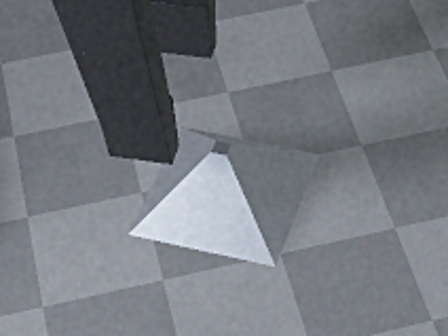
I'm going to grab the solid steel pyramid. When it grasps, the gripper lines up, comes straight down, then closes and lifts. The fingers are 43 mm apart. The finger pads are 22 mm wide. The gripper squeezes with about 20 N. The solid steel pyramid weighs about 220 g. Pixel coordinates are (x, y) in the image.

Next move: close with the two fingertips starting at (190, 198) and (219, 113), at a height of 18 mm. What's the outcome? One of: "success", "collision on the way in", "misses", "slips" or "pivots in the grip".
slips
